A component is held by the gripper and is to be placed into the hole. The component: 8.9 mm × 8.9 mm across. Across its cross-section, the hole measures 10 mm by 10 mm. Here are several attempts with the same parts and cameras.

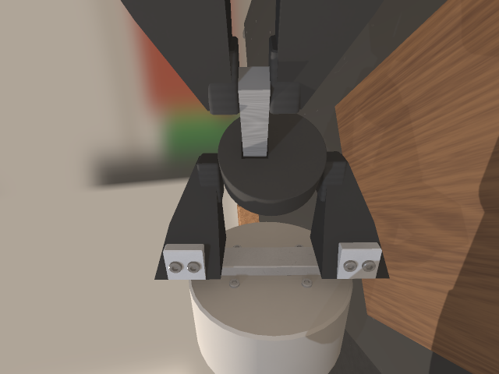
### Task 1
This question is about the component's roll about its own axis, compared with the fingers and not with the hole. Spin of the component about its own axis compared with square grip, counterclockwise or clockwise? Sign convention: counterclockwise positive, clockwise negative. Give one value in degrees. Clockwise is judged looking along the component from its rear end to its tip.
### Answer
0

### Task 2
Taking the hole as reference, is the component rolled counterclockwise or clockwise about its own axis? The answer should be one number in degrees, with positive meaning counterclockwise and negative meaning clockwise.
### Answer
0

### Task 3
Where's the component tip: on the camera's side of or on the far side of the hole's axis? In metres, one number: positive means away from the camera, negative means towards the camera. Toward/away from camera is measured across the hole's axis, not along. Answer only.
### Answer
0.000

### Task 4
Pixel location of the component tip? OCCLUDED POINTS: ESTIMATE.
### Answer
[254, 146]

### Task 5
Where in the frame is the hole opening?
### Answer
[254, 147]

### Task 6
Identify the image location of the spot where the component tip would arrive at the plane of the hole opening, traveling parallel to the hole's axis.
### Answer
[254, 147]

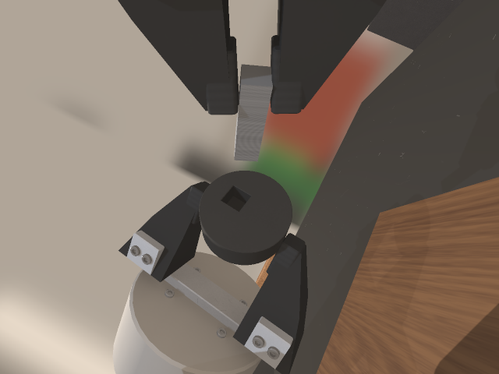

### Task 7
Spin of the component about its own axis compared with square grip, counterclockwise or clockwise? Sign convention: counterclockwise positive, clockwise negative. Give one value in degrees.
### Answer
0

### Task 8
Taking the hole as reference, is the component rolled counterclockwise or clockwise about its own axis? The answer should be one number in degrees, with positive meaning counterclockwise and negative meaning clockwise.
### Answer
33

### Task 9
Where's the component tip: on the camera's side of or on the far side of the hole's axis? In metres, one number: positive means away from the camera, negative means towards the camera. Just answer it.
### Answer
0.004

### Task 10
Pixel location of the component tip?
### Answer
[245, 151]

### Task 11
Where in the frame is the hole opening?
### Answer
[236, 197]

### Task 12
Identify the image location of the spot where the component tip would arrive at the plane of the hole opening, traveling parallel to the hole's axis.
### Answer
[242, 191]

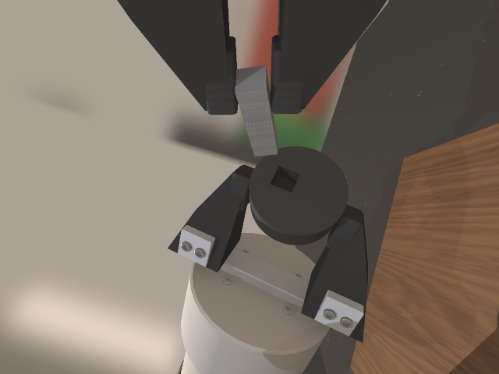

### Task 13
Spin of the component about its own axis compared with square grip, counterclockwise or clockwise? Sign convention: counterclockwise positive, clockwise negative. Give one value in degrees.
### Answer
0

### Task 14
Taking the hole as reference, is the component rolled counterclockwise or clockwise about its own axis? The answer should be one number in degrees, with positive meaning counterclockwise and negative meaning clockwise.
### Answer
25

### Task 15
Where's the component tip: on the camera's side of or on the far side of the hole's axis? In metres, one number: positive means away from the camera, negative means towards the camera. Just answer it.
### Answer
0.004

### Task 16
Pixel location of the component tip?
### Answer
[265, 145]

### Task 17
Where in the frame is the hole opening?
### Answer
[285, 178]

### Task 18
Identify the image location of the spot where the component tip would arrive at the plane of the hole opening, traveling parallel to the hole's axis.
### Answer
[264, 168]

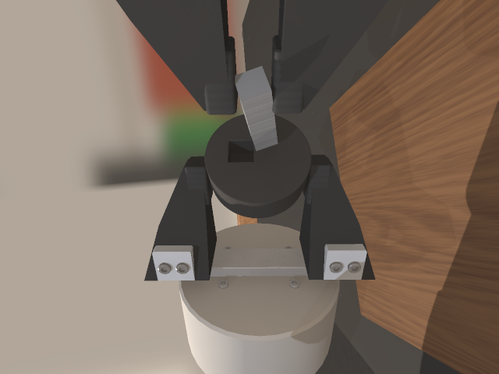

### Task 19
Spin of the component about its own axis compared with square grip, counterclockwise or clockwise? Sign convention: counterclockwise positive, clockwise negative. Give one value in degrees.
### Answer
17

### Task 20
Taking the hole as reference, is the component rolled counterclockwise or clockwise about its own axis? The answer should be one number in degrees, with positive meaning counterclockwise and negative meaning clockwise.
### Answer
16

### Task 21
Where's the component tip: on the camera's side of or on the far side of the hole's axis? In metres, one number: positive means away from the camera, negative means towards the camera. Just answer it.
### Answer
0.004

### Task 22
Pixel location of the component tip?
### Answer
[263, 137]

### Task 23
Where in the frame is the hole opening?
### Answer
[241, 150]

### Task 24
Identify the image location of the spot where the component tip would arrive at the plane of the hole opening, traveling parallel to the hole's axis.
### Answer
[263, 142]

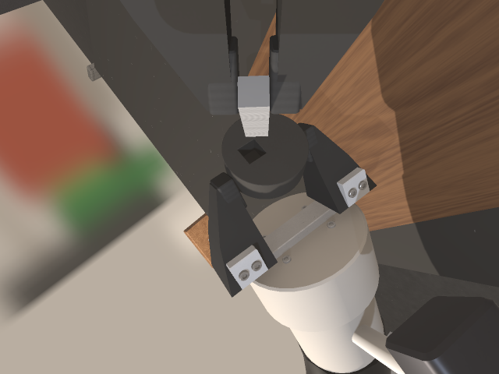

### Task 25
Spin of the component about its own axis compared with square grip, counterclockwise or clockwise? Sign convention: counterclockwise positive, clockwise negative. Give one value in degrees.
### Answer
0

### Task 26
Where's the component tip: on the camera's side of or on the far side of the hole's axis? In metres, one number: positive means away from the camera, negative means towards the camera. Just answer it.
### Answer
-0.004

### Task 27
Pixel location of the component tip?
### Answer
[256, 125]

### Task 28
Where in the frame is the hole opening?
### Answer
[251, 150]

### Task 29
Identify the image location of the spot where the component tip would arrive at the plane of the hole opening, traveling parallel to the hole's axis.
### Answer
[257, 157]

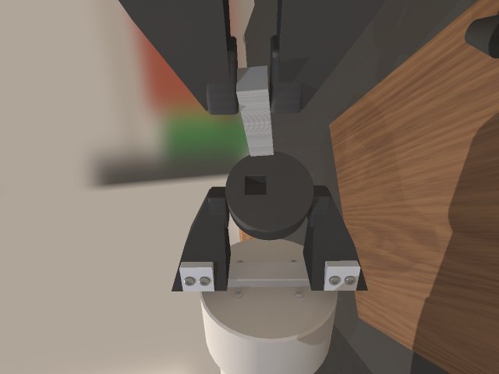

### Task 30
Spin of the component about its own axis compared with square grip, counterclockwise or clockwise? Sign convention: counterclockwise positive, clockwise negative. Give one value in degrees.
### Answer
0

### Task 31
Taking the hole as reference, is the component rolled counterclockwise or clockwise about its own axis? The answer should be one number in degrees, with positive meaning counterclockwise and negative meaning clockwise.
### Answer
0

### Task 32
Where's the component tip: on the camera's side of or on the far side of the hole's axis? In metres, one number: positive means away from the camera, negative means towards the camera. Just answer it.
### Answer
0.002

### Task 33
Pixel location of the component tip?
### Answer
[261, 145]

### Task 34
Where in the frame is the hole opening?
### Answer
[255, 184]

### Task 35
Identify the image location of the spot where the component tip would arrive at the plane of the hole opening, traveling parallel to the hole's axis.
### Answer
[260, 180]

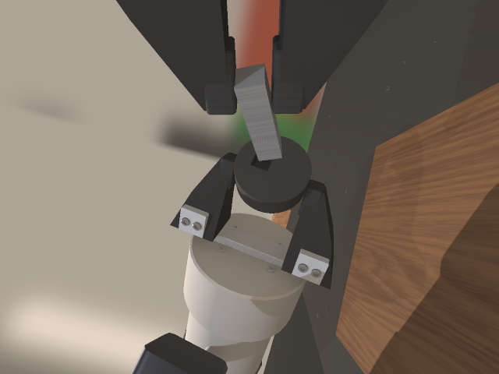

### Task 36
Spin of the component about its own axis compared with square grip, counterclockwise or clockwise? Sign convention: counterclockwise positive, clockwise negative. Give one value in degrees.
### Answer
-1

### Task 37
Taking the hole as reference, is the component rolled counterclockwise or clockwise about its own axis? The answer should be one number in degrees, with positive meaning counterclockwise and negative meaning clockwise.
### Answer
22

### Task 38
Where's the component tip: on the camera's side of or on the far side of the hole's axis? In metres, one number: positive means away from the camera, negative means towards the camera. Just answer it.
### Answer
-0.021

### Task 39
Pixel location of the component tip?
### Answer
[270, 150]

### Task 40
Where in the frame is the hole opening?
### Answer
[262, 160]

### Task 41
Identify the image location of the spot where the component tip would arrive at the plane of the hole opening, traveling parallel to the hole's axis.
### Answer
[266, 196]

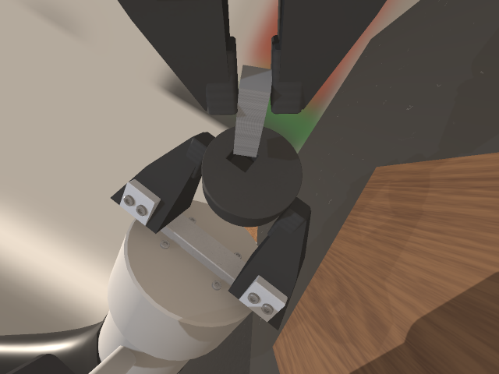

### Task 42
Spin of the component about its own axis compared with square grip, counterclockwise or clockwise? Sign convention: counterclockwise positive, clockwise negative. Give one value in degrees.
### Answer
-7

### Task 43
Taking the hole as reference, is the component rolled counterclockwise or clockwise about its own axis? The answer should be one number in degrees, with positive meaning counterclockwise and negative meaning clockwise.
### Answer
29

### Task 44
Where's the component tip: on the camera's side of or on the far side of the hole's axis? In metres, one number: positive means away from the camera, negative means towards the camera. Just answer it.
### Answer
0.000

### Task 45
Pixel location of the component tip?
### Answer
[246, 146]

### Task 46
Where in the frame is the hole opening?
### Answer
[242, 156]

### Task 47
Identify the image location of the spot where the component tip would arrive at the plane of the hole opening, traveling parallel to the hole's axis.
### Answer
[243, 156]
